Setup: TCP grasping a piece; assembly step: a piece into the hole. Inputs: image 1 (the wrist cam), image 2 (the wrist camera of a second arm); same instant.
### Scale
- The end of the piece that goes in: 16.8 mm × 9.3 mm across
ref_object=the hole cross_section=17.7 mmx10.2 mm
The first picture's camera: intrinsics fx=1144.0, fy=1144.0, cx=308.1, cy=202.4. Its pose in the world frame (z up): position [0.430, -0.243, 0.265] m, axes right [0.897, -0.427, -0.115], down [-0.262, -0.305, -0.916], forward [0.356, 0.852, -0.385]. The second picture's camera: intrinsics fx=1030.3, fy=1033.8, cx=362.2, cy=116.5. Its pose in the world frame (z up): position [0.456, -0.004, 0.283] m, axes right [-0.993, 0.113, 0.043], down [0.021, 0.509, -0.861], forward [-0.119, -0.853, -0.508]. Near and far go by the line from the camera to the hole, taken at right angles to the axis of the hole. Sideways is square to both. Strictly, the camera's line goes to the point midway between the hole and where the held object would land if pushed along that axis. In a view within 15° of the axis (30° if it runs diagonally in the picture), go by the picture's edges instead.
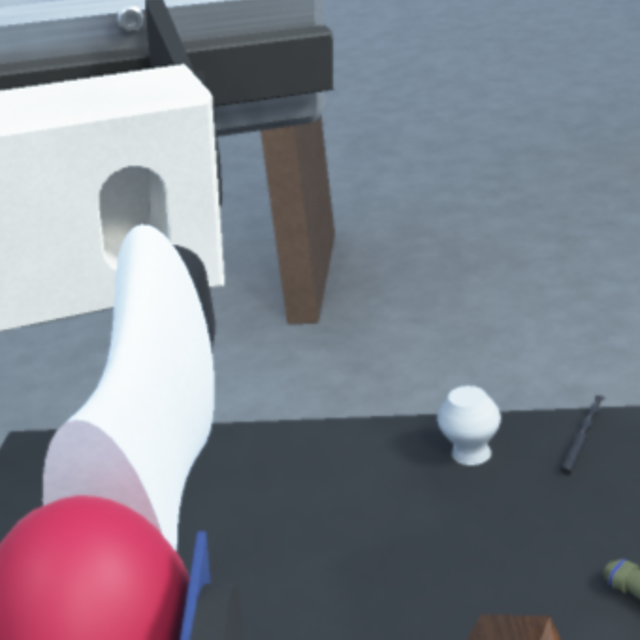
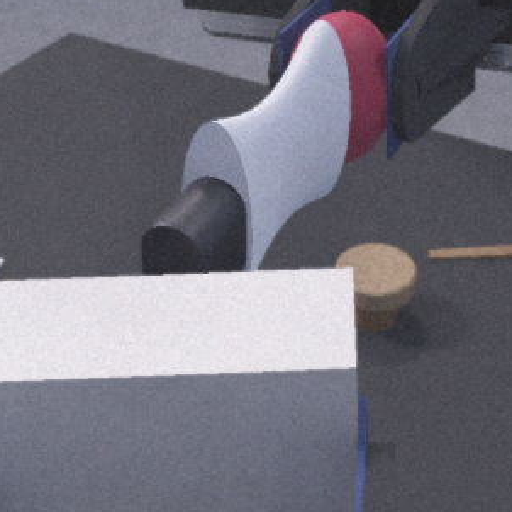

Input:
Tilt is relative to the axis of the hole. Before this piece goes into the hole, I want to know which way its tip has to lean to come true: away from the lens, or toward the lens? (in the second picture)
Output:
Toward the lens

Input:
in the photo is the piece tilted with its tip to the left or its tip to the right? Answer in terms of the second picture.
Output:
left

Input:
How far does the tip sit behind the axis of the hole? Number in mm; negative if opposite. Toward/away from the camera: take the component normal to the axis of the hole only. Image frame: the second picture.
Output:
0.1

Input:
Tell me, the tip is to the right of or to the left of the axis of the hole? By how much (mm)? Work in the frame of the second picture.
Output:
Left, 0.1 mm

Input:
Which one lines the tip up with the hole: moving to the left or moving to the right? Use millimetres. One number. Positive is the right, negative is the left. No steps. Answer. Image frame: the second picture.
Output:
0.1

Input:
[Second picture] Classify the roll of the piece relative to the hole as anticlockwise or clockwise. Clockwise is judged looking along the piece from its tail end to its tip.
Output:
Anticlockwise

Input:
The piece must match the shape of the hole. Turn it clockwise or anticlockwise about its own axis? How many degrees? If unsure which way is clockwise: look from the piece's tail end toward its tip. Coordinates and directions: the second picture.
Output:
Clockwise, 4.8°

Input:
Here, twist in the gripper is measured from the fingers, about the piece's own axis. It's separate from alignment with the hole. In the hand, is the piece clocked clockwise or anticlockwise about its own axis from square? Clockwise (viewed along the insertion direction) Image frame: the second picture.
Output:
Anticlockwise

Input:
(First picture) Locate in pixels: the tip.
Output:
[177, 297]

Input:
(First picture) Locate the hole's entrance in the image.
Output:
[134, 221]

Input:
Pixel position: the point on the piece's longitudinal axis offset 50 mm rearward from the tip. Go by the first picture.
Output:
[112, 565]

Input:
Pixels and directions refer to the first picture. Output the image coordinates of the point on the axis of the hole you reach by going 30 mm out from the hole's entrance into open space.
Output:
[187, 316]

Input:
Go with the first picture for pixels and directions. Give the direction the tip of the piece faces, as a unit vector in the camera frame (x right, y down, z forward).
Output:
[0.02, -0.43, 0.90]

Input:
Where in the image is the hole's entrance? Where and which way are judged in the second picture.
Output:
[142, 409]

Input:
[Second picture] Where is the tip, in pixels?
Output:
[172, 278]

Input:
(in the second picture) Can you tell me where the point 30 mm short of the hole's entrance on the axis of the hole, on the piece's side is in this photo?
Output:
[178, 254]

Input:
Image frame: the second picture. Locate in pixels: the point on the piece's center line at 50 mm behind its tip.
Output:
[318, 113]

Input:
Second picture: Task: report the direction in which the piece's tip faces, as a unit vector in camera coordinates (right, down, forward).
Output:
[-0.34, 0.43, -0.84]

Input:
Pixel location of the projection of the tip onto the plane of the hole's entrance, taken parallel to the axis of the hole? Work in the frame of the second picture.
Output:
[141, 410]

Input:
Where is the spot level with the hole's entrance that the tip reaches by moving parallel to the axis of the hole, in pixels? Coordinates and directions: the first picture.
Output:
[135, 221]

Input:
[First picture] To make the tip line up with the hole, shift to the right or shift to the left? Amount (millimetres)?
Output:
0.0 mm
